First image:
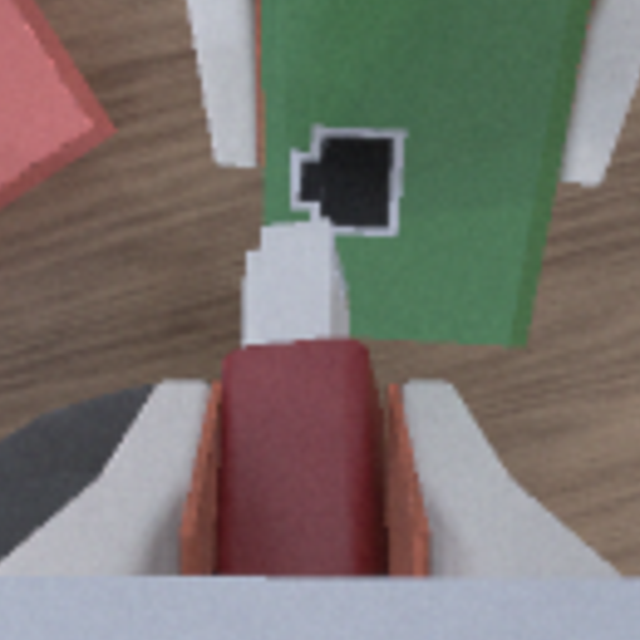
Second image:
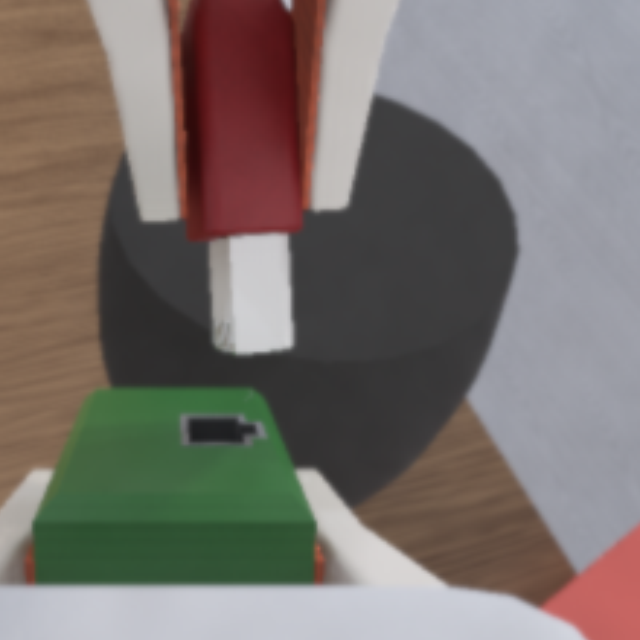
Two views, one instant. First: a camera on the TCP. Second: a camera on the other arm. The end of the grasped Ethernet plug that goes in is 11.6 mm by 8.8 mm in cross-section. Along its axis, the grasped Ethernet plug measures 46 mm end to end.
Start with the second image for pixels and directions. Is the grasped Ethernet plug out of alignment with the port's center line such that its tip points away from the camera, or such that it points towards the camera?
Towards
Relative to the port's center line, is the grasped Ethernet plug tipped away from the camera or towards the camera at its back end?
Away
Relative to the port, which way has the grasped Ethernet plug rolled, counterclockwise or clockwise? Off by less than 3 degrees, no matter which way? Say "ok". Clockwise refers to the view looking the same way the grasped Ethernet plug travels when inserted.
Counterclockwise
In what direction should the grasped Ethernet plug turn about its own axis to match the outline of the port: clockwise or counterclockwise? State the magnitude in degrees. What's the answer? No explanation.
Clockwise, 11 degrees
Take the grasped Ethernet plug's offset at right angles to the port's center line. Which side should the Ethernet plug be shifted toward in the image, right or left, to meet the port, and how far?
Left, 4.4 mm
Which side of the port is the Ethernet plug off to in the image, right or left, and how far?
Right, 4.4 mm
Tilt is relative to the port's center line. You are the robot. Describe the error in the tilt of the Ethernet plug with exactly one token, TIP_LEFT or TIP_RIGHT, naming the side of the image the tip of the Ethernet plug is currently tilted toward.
TIP_RIGHT
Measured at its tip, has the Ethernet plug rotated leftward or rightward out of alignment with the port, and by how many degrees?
Rightward, 4°
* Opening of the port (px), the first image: (355,183)
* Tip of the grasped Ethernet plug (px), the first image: (306,259)
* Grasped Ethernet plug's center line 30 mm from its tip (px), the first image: (305,532)
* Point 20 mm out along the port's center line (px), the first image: (347,321)
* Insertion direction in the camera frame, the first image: [0.07, -0.71, 0.70]
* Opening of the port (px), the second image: (214,429)
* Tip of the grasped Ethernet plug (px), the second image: (248,349)
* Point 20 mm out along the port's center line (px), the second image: (216,285)
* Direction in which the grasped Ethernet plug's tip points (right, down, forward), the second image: [0.07, 0.99, 0.16]
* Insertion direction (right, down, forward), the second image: [0.00, 0.96, 0.27]
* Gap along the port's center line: 11.3 mm
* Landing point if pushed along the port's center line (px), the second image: (246,428)
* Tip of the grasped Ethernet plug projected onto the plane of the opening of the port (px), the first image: (313,184)
